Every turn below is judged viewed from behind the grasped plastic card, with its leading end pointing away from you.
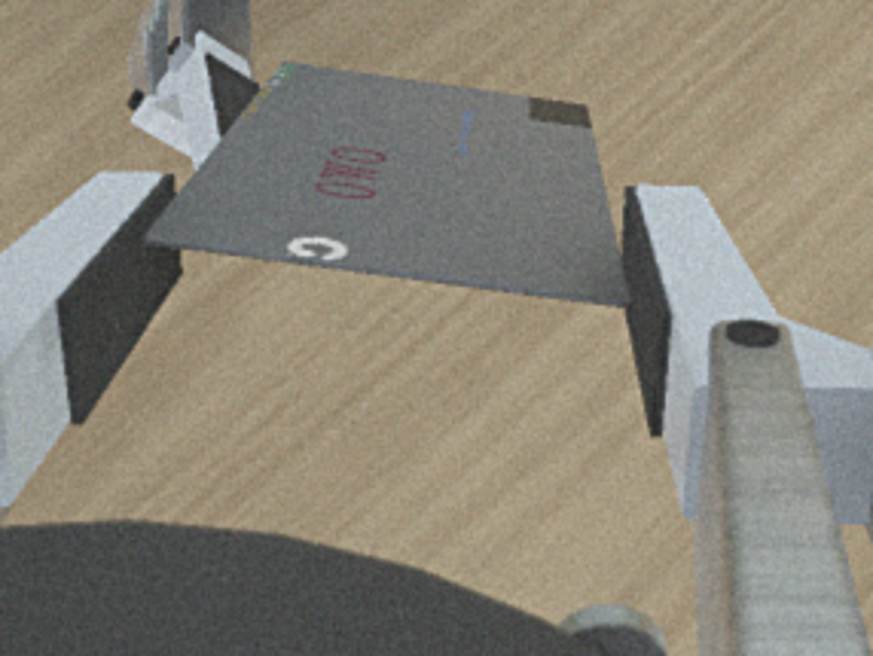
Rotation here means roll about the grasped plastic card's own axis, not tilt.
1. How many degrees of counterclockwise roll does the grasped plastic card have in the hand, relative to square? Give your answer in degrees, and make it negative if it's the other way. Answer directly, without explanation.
-7
